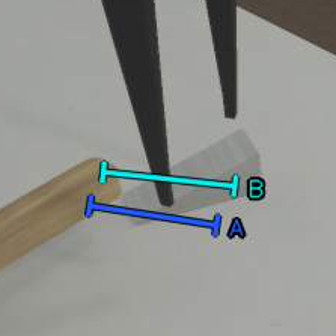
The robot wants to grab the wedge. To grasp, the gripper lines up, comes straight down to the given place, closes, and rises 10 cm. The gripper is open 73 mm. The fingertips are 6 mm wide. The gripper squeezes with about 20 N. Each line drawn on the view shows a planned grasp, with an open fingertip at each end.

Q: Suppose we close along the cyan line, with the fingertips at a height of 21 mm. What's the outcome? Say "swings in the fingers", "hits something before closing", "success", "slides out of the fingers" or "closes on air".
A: closes on air
